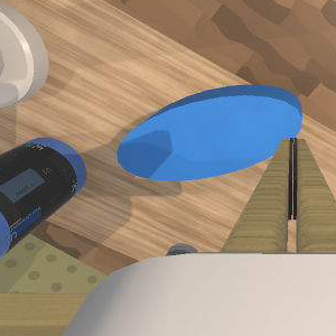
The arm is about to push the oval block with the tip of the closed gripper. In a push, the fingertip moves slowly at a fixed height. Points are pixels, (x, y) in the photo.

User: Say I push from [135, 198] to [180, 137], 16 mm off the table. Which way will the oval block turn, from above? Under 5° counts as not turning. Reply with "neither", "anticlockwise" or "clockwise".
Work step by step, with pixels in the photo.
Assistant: In the photo, it goes mostly up.
The center of mass is at [214, 131].
The push's line passes left of the center of mass.
Pushing up, left of the center of mass, turns it clockwise.
Answer: clockwise
